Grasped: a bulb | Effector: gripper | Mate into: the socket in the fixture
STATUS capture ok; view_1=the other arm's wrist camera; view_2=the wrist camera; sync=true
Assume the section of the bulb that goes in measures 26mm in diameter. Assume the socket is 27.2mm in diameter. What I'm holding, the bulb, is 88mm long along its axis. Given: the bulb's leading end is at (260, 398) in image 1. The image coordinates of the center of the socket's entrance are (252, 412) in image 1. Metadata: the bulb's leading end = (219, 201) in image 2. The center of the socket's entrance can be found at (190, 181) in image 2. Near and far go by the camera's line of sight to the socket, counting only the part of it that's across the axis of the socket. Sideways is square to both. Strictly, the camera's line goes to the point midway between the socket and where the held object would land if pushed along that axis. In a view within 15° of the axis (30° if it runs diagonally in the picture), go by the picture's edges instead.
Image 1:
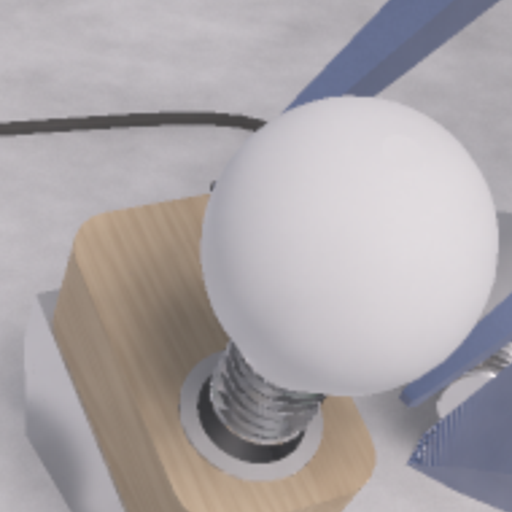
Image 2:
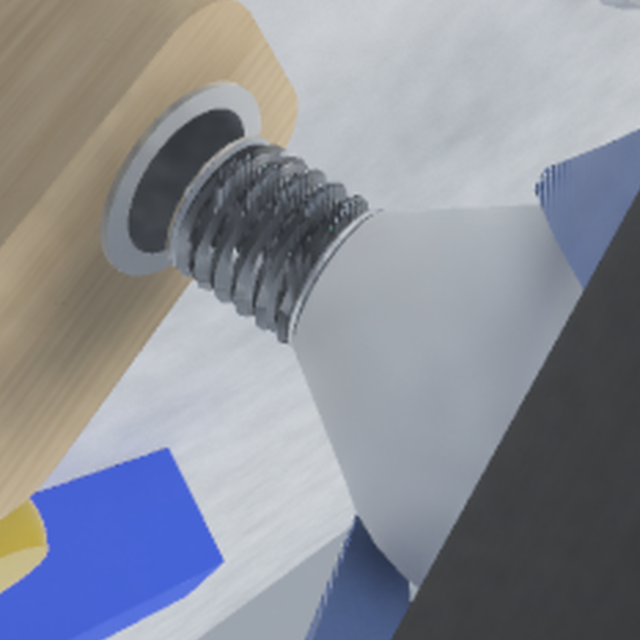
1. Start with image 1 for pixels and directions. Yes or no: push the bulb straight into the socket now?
Yes. It's lined up and straight, so guide it straight in.
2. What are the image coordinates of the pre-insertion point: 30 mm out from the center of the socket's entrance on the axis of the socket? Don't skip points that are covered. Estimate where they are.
(291, 347)
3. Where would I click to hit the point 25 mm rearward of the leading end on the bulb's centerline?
(293, 342)
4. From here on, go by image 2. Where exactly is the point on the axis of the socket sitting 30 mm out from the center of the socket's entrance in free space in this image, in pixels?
(335, 273)
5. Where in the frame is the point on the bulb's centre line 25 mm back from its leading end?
(341, 280)
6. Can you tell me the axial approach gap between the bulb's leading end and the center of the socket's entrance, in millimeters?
7
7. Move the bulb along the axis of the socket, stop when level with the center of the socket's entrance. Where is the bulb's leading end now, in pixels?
(188, 182)
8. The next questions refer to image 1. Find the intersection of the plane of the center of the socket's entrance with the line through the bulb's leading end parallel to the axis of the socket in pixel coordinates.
(252, 411)
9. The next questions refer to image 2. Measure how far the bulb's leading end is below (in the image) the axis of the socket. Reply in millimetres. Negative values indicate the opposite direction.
0
